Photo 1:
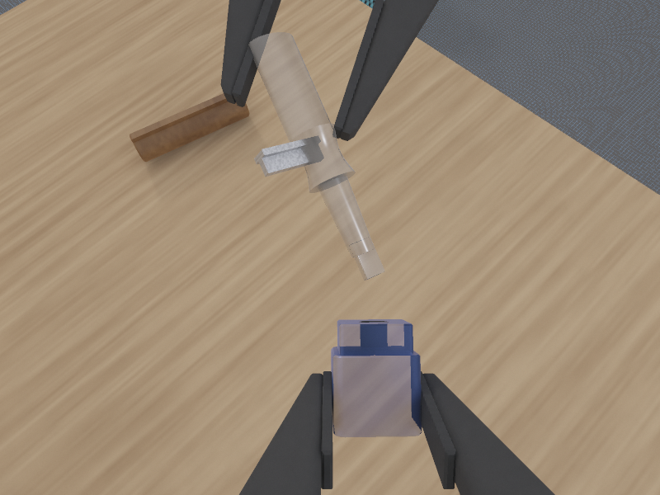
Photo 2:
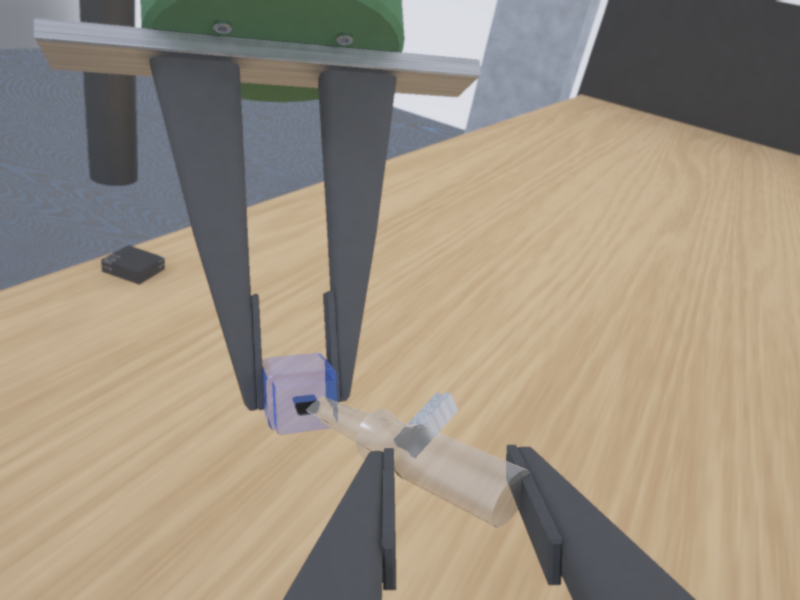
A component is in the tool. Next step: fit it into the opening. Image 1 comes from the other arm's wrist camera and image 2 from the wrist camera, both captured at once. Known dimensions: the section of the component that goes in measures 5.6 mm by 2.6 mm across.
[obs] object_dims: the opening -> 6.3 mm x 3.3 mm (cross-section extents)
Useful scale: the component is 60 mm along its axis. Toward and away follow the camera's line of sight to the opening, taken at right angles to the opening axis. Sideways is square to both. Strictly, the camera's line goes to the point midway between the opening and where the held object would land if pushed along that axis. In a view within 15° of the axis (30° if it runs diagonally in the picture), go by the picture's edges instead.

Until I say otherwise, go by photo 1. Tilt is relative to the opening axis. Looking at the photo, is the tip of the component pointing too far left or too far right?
It's pointing too far right.

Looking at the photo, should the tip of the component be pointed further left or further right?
It should be pointed further left.

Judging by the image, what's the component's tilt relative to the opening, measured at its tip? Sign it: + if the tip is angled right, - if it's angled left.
23°

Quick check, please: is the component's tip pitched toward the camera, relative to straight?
No

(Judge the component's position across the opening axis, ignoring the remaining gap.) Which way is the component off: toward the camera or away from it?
Toward the camera, 4 mm.

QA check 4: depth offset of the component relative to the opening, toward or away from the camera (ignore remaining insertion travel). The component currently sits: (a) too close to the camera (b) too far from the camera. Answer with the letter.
a
